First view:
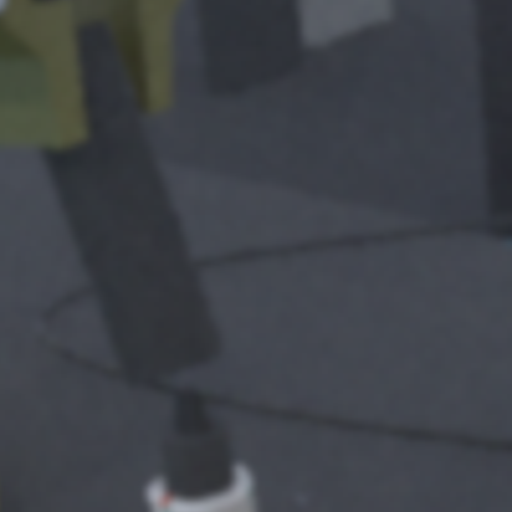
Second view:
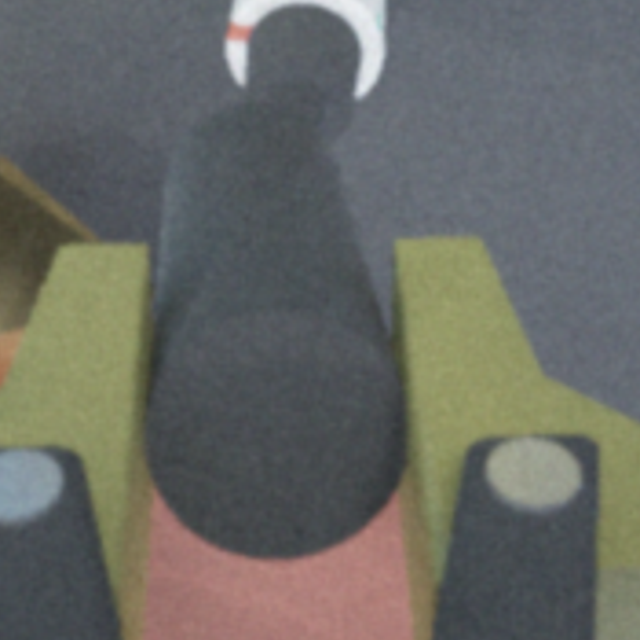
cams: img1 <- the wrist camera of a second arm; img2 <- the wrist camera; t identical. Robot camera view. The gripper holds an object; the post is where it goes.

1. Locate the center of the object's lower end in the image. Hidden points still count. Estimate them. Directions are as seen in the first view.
(176, 367)
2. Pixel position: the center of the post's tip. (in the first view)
(187, 392)
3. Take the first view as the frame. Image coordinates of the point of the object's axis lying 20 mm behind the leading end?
(128, 236)
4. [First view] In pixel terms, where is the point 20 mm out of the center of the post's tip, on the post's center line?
(169, 266)
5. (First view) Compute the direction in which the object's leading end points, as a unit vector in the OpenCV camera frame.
[0.33, 0.92, 0.22]
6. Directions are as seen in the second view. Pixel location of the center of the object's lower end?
(253, 188)
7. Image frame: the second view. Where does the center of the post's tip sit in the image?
(293, 143)
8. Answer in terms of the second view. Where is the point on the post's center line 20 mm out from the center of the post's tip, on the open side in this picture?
(275, 290)
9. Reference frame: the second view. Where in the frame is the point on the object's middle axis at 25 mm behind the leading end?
(263, 286)
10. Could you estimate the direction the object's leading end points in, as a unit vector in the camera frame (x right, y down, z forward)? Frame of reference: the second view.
[-0.05, -0.22, 0.97]
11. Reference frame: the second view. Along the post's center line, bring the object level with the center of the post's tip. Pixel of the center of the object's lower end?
(259, 151)
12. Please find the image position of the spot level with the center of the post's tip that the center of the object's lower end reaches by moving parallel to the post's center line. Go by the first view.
(180, 402)
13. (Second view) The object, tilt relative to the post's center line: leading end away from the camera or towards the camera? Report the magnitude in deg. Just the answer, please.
21 deg away
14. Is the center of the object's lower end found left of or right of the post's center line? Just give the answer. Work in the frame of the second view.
left
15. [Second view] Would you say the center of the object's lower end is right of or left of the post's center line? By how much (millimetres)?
2.9 mm left
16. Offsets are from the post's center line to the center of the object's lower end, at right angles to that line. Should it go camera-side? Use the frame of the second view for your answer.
Yes.
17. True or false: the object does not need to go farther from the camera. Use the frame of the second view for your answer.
True
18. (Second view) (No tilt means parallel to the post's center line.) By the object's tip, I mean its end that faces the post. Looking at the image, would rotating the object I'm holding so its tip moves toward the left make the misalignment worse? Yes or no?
Yes
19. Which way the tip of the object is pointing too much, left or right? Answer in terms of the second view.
It points too much to the left.
